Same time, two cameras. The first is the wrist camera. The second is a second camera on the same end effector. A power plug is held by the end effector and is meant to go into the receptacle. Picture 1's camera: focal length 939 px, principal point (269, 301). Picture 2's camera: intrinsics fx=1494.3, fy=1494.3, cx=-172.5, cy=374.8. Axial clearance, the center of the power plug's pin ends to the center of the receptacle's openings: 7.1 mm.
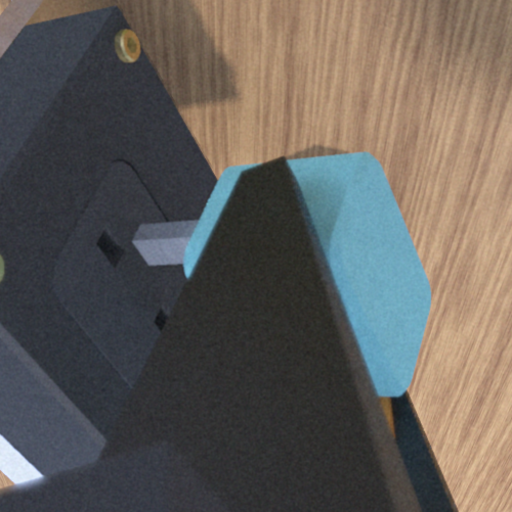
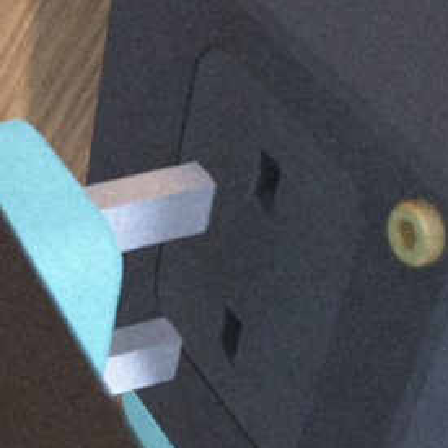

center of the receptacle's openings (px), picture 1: (139, 287)
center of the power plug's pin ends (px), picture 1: (170, 285)
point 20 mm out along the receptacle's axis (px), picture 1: (230, 283)
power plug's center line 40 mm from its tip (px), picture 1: (370, 278)
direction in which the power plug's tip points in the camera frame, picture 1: [-0.87, 0.02, 0.48]
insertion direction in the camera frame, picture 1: [-0.88, 0.02, 0.48]
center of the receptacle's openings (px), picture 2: (244, 261)
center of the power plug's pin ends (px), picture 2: (188, 274)
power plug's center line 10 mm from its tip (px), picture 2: (106, 294)
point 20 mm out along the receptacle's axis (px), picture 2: (82, 301)
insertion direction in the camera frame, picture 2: [0.95, -0.23, 0.23]
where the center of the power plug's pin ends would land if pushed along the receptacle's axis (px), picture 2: (244, 261)
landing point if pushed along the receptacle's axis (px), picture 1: (139, 286)
